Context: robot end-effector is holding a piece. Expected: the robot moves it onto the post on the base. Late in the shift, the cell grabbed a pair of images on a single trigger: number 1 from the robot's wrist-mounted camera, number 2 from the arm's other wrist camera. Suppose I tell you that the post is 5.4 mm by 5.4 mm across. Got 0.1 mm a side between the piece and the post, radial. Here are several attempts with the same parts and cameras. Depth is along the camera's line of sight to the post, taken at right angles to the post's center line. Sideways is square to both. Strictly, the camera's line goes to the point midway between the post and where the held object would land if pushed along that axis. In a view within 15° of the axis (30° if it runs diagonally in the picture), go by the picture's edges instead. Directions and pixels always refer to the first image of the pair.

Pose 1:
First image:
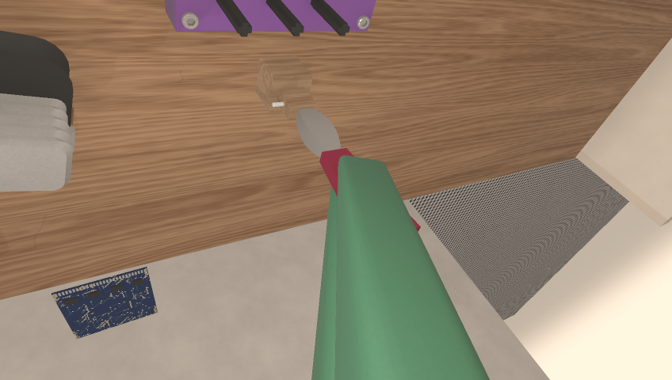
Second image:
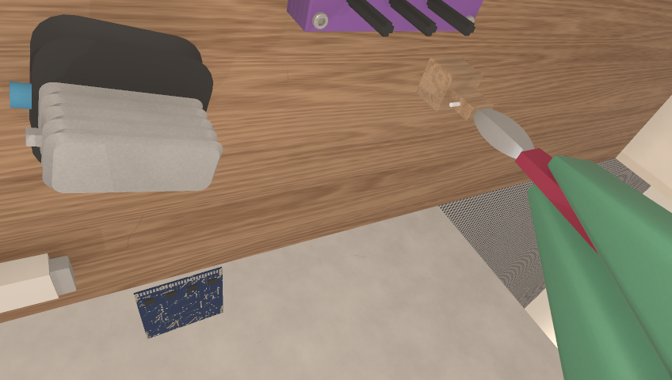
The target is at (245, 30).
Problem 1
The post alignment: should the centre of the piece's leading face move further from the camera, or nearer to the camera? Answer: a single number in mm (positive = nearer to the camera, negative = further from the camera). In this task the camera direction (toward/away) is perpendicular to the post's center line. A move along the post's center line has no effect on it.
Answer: 0
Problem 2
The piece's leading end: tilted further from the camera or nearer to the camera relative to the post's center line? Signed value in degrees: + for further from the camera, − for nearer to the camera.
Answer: 0.0
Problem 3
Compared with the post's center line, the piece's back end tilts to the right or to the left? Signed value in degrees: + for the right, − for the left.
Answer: 0.0
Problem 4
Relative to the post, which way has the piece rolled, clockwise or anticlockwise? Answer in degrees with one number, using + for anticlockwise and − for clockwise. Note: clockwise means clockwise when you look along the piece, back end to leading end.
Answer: 0.0
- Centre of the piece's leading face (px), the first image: (276, 74)

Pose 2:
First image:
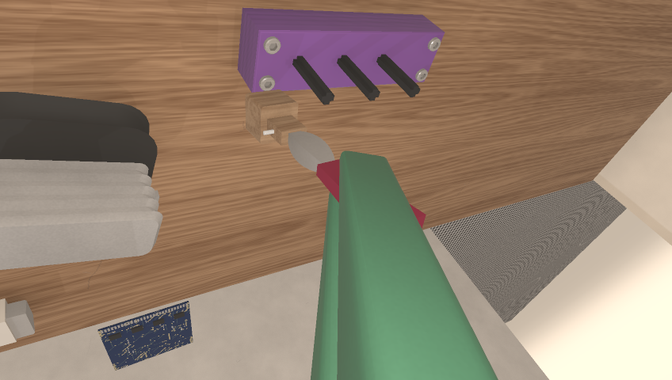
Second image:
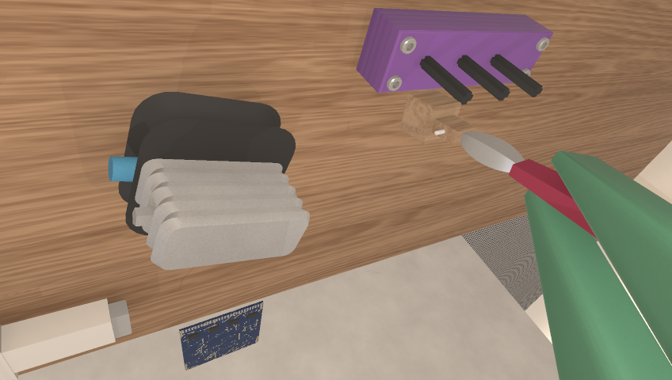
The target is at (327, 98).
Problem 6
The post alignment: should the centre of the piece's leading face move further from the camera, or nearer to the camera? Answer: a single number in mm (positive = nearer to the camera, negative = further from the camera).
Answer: -18
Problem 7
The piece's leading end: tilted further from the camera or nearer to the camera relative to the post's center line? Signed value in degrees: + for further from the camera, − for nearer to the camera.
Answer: 6.7
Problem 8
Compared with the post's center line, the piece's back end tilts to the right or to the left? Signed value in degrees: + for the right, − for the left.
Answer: 10.5
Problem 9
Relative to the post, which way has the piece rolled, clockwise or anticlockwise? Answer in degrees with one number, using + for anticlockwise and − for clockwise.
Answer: 0.7
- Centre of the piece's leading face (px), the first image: (263, 109)
